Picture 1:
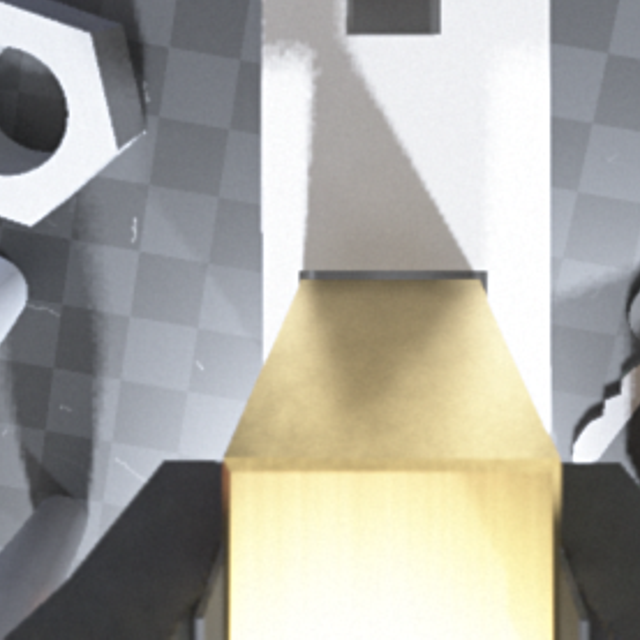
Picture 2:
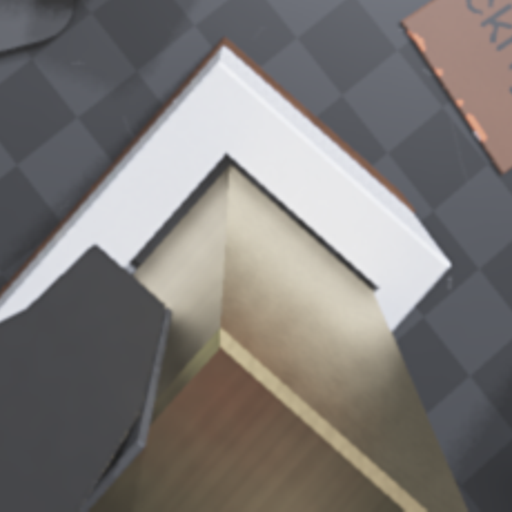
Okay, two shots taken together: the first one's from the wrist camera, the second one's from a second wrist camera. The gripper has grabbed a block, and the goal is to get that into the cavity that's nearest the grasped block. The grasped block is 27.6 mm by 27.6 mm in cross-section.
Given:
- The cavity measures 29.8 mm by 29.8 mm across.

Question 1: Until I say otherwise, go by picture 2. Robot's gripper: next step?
It's lined up and straight, so guide it straight in.
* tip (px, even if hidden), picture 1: x=390, y=366
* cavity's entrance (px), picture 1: x=393, y=365
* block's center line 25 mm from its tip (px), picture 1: x=390, y=429
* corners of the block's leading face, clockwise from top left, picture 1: x=306, y=283, x=473, y=283, x=473, y=450, x=306, y=449
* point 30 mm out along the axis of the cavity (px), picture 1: x=394, y=443
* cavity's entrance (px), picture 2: x=235, y=296
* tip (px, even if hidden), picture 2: x=238, y=298
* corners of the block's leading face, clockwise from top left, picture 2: x=230, y=171, x=365, y=291, x=246, y=424, x=112, y=305
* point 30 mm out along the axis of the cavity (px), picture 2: x=233, y=382
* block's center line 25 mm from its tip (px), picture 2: x=238, y=367
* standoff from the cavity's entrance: 0.2 mm
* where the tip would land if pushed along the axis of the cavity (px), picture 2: x=238, y=298
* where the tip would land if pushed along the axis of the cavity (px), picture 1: x=390, y=366
